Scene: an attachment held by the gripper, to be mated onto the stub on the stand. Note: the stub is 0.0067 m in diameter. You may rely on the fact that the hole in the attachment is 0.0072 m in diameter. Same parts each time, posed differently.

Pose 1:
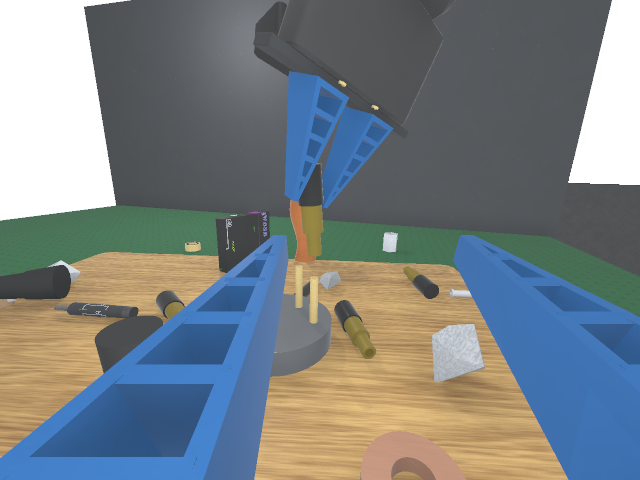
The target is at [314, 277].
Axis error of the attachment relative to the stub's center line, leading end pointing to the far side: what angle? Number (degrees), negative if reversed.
5
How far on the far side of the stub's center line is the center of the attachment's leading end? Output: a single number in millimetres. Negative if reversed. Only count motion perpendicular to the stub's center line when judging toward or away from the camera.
1.9

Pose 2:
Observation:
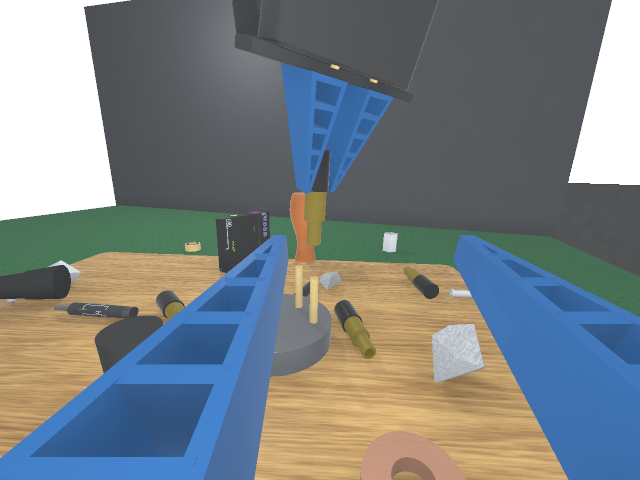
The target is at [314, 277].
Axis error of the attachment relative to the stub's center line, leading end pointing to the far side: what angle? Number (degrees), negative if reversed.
-1
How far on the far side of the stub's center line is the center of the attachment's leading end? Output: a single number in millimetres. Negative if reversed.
-1.7

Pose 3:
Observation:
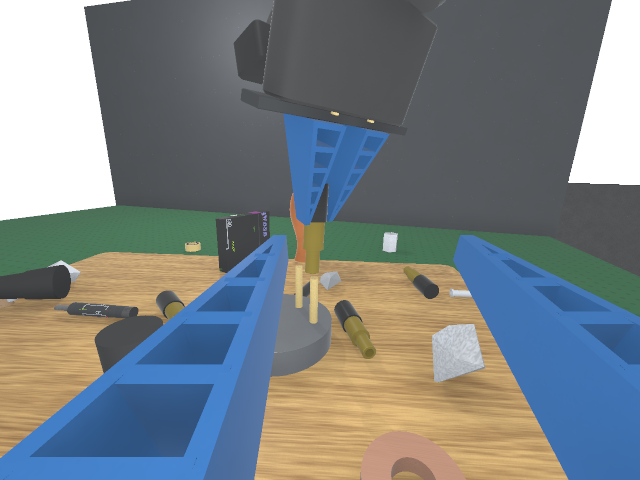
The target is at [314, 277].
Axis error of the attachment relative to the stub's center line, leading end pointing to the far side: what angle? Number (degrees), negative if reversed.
-4
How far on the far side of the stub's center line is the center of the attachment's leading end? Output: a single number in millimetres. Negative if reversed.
-2.1

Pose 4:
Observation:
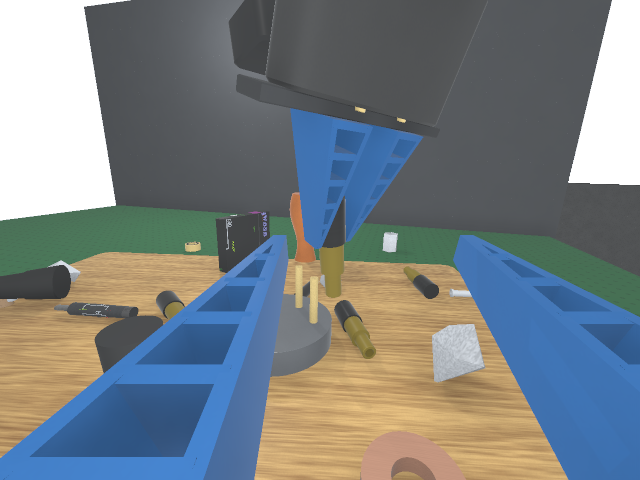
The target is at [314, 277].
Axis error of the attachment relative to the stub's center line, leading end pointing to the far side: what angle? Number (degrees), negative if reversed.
11
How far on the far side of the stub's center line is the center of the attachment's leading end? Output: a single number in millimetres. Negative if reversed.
-30.0

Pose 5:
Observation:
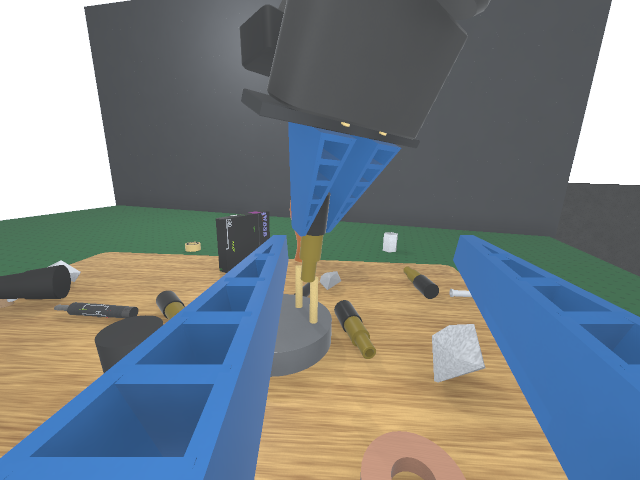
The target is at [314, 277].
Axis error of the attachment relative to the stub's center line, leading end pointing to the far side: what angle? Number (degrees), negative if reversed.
9
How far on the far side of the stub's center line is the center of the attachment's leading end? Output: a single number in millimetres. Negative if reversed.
-6.4

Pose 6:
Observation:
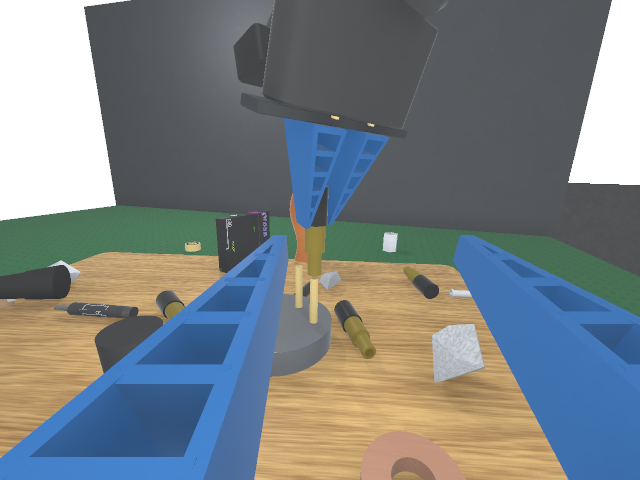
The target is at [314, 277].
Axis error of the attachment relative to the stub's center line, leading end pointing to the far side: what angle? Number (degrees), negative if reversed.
0
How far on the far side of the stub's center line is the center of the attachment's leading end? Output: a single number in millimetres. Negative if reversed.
0.0
